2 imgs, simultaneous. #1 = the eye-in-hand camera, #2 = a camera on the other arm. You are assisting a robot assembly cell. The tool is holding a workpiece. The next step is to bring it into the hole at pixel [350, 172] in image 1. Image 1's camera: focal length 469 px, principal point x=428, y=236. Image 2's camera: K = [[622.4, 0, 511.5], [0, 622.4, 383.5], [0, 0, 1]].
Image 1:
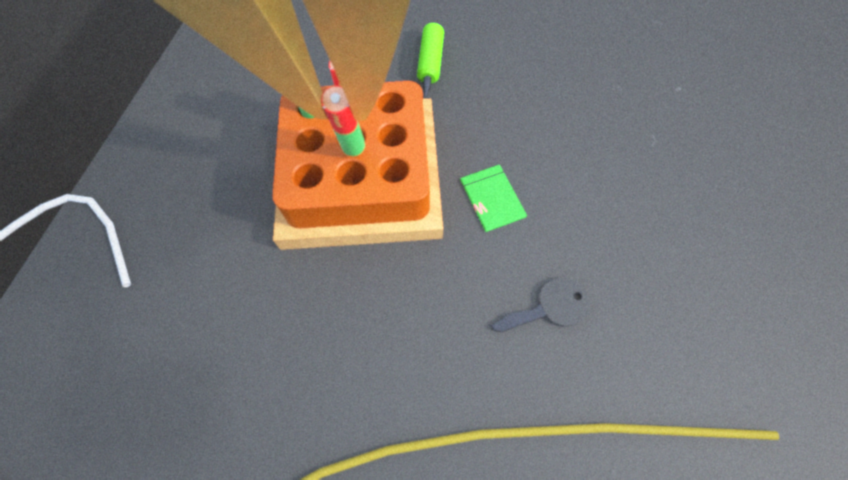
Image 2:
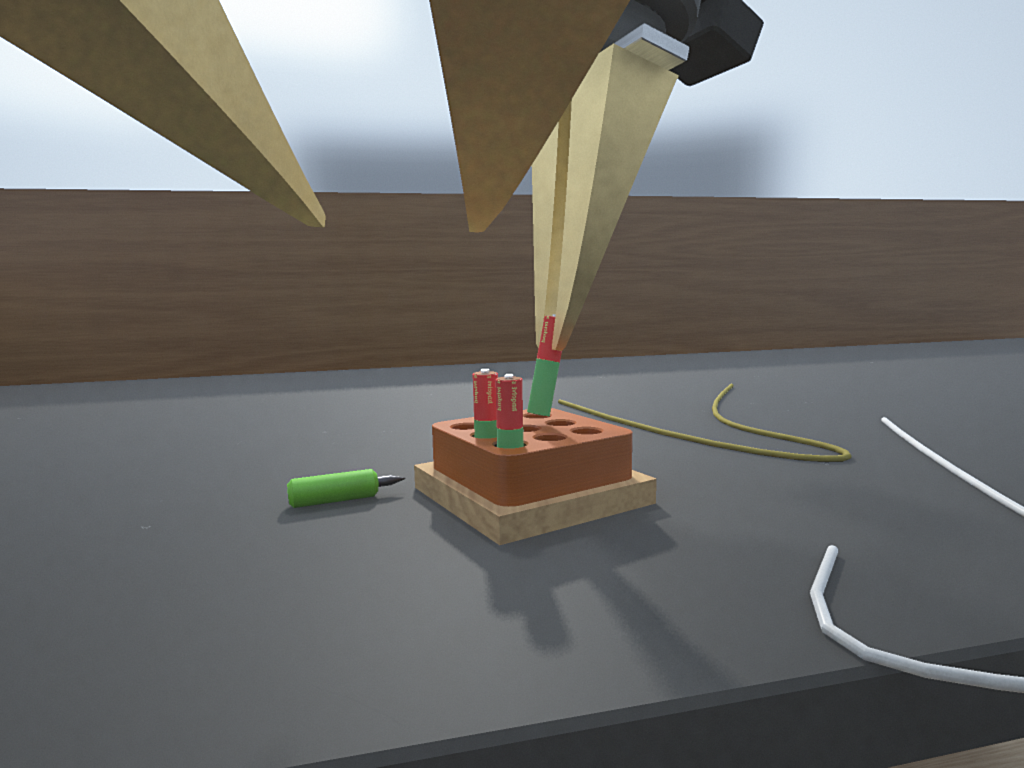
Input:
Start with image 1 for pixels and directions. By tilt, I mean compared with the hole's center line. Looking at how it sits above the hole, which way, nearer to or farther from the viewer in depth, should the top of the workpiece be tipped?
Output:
Away from the viewer
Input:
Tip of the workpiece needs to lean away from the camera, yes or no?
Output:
No
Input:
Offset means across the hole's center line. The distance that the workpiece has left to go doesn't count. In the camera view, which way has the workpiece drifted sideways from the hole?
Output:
To the right
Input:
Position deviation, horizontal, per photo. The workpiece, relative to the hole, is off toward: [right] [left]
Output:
Right
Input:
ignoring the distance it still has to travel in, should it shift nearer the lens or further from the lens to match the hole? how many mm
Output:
nearer the lens, 10.2 mm
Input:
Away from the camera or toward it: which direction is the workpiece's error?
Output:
Away from the camera.
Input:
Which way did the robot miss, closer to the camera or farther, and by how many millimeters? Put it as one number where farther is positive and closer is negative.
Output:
+10.2 mm
